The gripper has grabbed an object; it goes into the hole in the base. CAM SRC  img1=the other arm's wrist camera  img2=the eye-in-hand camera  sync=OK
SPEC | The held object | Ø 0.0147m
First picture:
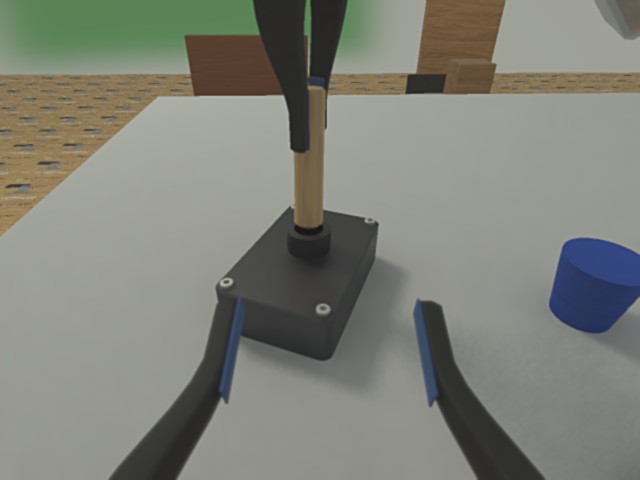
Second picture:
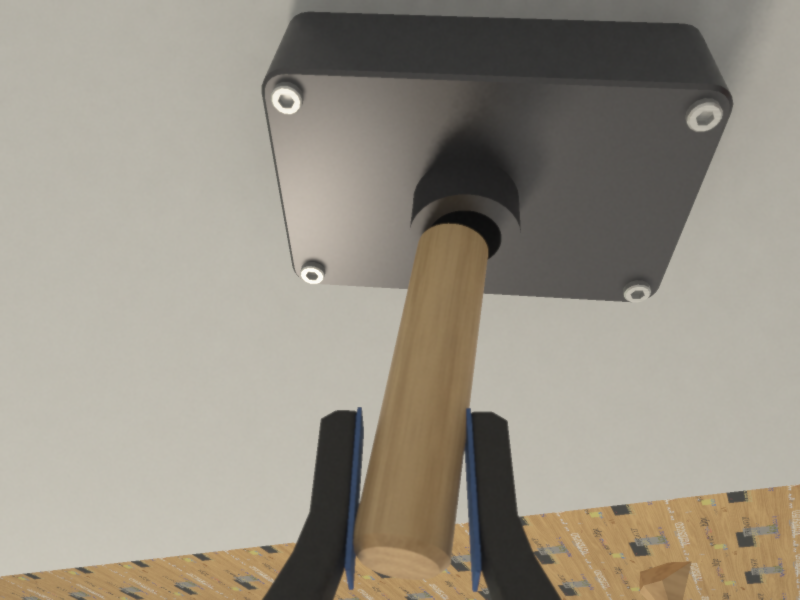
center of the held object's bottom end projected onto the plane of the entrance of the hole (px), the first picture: (308, 225)
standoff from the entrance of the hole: 1.2 mm
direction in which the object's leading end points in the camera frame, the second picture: [0.17, -0.75, 0.64]
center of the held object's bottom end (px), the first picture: (308, 223)
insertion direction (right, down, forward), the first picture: [-0.01, 0.83, 0.56]
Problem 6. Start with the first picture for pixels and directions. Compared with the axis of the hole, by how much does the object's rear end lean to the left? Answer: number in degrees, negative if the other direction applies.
-1
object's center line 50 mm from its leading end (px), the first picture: (308, 125)
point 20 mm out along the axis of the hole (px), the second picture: (462, 309)
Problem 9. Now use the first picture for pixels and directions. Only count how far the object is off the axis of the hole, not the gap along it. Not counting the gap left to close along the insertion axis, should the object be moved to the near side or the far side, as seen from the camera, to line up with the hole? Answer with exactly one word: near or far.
near
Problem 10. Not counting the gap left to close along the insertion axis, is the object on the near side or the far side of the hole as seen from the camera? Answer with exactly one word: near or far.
far
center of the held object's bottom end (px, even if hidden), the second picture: (453, 246)
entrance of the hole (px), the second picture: (464, 239)
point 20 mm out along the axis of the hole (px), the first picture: (308, 193)
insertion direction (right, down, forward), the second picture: [0.09, -0.74, 0.67]
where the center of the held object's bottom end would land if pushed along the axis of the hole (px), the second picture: (453, 242)
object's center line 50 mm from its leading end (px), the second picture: (416, 460)
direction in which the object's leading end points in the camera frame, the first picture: [-0.02, 0.88, 0.48]
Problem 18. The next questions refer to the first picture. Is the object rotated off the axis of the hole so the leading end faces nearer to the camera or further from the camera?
nearer
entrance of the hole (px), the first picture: (308, 227)
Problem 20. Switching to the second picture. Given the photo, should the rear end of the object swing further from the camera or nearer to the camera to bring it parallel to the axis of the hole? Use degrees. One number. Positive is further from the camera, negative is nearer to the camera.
-1
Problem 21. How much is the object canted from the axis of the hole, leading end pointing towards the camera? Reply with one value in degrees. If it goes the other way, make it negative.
1
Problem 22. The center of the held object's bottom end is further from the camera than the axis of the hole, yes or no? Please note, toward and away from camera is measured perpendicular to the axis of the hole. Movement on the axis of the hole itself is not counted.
yes
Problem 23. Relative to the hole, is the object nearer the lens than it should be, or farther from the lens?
Farther
